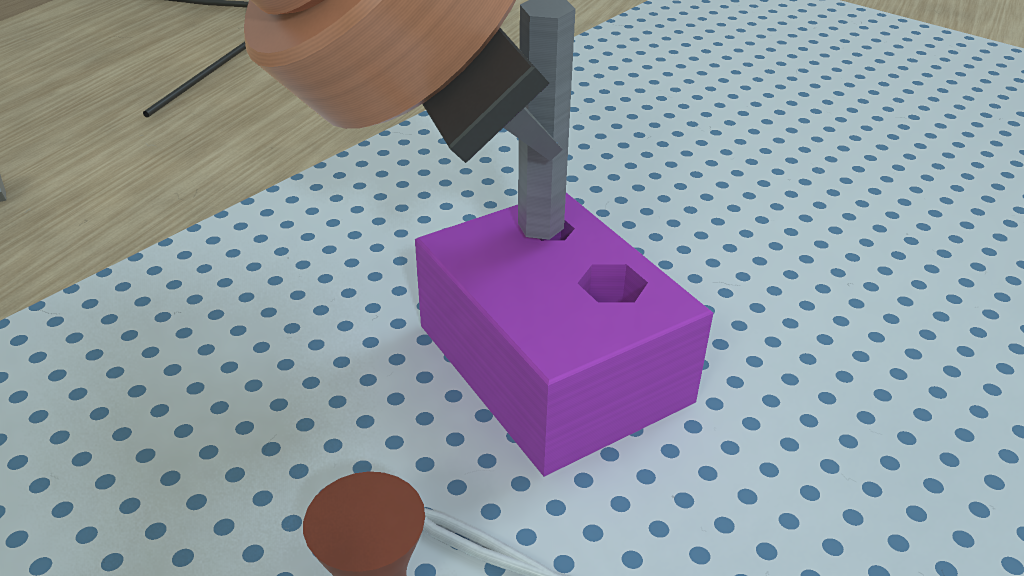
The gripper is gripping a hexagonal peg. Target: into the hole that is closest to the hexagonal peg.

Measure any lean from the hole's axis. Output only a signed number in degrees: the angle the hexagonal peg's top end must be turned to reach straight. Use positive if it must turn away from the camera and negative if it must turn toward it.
3
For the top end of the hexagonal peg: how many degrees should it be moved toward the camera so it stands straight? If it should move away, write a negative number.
-3°
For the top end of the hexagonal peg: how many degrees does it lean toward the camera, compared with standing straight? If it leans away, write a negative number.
+3°
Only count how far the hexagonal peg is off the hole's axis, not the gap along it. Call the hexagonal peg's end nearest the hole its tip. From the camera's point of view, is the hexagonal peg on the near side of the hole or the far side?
The near side.
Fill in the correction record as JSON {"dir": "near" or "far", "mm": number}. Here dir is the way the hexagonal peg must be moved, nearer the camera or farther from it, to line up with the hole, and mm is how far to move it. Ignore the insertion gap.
{"dir": "far", "mm": 2.3}
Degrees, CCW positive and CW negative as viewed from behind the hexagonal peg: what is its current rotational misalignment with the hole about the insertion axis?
-12°
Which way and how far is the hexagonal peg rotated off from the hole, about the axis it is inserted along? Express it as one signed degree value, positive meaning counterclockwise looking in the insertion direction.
-12°
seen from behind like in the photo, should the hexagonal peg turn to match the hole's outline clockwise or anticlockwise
anticlockwise
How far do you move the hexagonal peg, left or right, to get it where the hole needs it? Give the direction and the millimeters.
3.3 mm right
